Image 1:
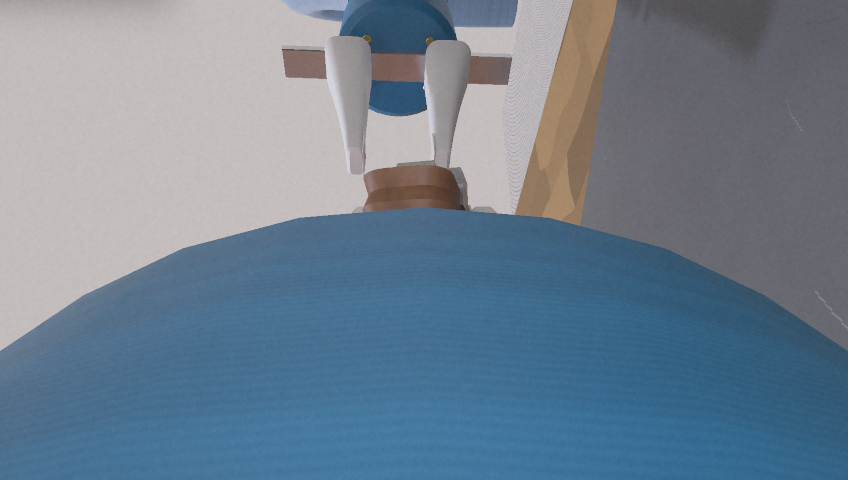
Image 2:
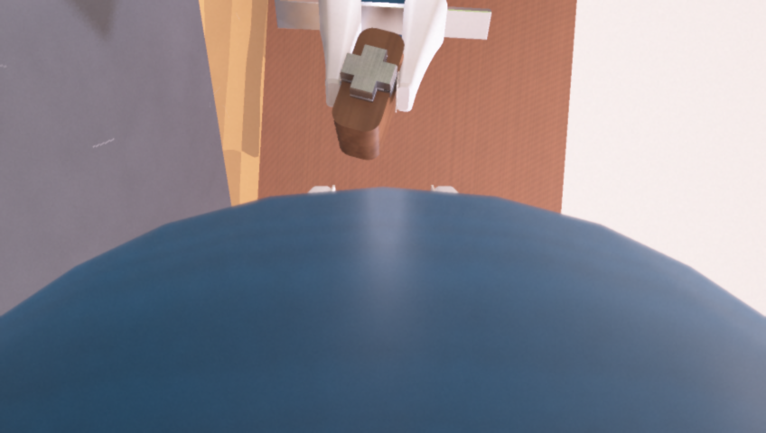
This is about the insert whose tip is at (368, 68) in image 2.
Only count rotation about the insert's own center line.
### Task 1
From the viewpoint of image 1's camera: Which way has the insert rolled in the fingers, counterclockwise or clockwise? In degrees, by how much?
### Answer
12° counterclockwise

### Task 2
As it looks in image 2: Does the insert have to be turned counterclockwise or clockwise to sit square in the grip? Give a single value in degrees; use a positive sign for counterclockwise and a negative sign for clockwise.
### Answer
+12

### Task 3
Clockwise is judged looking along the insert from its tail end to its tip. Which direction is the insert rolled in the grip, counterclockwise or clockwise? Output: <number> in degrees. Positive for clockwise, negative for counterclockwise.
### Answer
-12

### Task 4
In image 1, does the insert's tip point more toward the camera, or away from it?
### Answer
Away
